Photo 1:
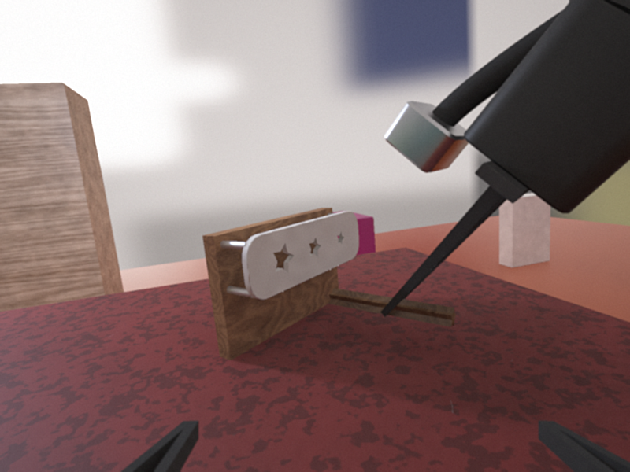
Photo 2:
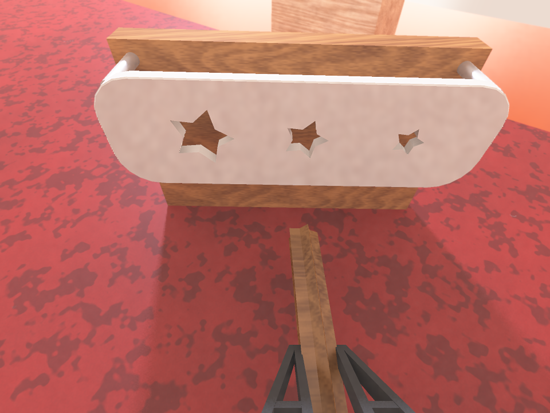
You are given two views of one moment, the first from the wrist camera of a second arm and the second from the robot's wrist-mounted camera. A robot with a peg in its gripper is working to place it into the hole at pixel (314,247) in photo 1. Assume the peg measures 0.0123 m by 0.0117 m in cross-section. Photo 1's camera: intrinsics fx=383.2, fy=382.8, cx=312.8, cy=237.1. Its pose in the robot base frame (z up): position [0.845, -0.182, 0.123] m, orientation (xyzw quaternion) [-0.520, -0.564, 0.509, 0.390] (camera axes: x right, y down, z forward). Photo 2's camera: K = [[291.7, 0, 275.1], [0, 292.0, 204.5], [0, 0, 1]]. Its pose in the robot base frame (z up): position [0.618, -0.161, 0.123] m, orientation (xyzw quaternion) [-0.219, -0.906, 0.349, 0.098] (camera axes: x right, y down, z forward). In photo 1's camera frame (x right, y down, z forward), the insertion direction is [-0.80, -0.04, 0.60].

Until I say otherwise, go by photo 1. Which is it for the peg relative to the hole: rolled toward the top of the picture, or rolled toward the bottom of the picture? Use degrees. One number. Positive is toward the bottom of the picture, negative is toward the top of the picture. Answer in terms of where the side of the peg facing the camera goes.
1

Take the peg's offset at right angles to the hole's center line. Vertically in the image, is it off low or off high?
Low

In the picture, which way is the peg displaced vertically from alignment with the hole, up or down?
Down

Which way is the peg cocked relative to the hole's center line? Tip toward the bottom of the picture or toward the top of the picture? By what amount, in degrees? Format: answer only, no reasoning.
1 degree up

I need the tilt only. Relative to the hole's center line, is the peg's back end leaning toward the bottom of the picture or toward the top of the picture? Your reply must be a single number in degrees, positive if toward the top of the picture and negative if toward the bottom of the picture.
-1

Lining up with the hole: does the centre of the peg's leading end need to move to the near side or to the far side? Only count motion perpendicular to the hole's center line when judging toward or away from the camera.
Near side

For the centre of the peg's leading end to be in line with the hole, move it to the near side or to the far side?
Near side

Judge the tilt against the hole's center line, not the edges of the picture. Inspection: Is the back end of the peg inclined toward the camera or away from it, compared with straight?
The back end is inclined 3° away from the camera.

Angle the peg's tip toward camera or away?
away

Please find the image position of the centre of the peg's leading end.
(332, 296)

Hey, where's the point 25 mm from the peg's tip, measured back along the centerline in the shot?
(362, 301)

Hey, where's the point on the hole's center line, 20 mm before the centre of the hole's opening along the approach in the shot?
(337, 249)

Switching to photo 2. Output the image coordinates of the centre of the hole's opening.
(305, 140)

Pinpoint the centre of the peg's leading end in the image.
(301, 233)

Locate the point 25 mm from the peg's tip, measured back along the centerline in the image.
(309, 291)

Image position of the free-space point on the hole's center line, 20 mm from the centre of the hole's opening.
(310, 179)

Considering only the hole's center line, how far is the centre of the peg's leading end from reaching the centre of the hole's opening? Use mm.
11.7 mm

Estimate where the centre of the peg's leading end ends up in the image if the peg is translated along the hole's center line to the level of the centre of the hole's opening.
(300, 211)

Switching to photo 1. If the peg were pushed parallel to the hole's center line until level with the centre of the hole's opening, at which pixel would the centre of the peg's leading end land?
(320, 294)

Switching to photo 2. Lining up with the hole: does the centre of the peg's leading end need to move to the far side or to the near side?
Near side

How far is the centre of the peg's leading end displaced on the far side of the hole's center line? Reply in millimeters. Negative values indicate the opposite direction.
36.9
